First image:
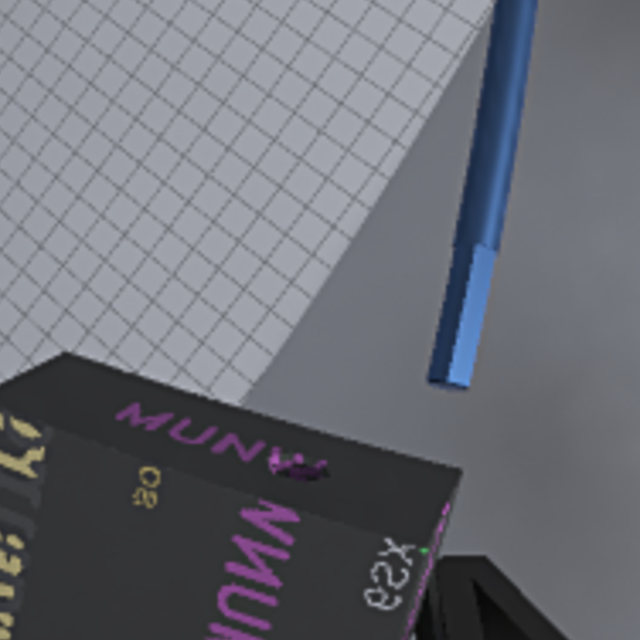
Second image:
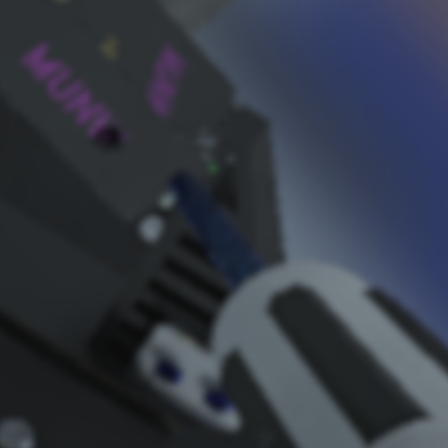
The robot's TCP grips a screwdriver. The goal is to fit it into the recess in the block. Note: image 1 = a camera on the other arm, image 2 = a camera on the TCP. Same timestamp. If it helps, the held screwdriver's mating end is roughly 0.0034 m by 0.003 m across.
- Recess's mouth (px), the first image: (298, 467)
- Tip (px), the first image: (446, 387)
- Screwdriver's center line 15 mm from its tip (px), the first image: (487, 184)
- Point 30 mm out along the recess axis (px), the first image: (392, 23)
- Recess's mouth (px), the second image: (107, 136)
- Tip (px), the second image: (181, 183)
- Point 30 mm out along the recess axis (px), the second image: (40, 283)
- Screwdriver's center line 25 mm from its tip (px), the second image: (217, 232)
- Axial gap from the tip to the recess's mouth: 6.0 mm
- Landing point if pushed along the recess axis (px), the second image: (190, 156)
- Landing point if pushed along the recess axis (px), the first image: (425, 465)
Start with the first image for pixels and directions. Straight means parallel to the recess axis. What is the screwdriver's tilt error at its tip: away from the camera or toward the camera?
The tip is off by 27° toward the camera.
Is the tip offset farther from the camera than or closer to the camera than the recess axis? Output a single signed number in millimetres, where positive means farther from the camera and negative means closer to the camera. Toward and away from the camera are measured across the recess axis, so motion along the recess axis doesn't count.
5.0
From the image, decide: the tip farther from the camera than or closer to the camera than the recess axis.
Farther
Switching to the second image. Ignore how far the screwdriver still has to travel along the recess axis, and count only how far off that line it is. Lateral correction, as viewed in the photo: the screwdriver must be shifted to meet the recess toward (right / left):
Left
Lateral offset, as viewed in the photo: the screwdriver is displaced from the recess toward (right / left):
Right
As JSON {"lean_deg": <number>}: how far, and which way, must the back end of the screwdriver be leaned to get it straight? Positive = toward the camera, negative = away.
{"lean_deg": -26}
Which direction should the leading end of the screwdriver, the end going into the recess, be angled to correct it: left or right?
right
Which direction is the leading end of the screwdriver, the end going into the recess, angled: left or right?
left
